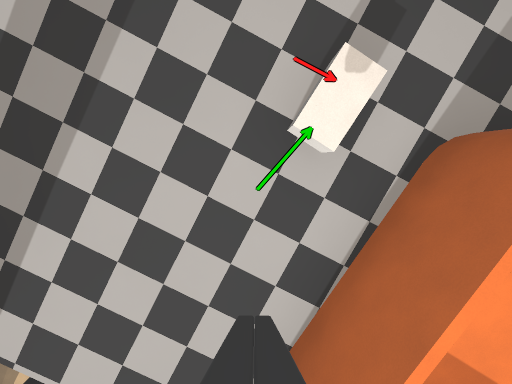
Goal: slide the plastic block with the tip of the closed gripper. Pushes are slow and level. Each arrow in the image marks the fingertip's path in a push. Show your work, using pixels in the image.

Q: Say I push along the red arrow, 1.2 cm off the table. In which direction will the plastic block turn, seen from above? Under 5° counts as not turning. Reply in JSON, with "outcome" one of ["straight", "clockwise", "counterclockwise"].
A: Center of mass: (332, 103)
Path: (295, 58) to (334, 79)
Looking along the push, its line passes 1.4 cm left of the center of mass.
Pushing on the left turns it clockwise.
Answer: {"outcome": "clockwise"}
